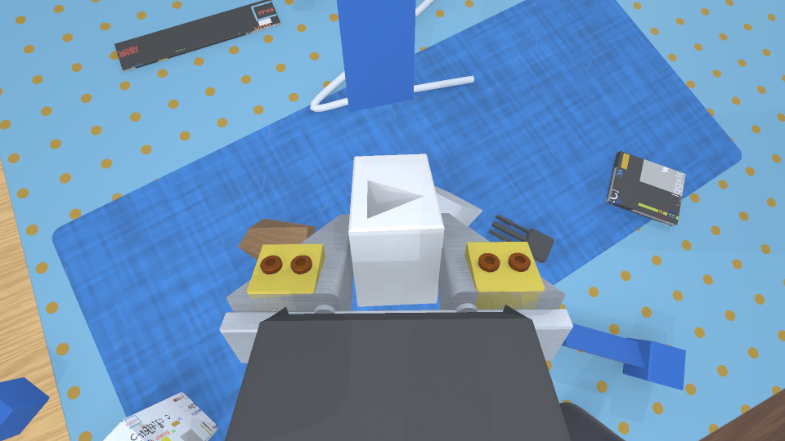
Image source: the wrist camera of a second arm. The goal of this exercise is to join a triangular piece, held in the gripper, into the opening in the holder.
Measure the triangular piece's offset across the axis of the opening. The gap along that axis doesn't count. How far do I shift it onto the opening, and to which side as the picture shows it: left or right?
2.1 mm to the right
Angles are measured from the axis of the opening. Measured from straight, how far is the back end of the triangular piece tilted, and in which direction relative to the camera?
5°, toward the camera
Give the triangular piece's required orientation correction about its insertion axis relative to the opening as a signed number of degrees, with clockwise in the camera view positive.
-11°
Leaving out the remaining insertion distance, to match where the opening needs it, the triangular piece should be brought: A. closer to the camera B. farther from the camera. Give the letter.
A
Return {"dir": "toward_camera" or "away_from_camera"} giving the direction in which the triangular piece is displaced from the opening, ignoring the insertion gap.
{"dir": "away_from_camera"}
